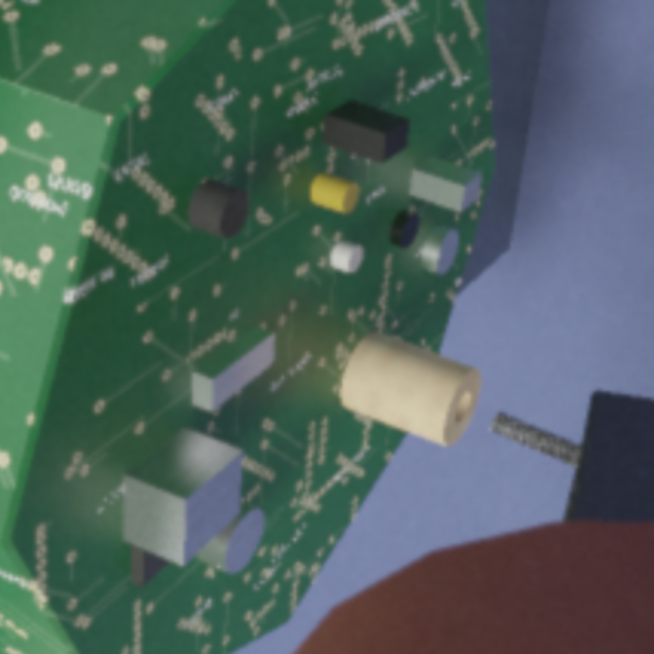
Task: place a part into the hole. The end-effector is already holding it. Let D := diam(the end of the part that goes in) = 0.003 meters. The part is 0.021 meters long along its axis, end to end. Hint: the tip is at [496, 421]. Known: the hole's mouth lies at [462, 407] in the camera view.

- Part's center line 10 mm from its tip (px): [568, 451]
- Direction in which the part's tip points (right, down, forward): [-0.90, -0.34, 0.28]
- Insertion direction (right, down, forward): [-0.92, -0.32, 0.23]
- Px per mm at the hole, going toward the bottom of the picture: 8.1
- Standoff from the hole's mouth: 0.45 cm
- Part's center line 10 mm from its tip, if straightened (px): [570, 449]
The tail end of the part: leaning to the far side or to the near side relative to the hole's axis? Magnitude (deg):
Hard to tell from this view: probably between 11 degrees to the near side and 17 degrees to the far side. A closer look or another angle would help.
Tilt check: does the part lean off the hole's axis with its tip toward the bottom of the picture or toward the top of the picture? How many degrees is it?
Up, 2 degrees
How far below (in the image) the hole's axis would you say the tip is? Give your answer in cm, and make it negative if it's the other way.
0.02
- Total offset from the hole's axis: 0.06 cm
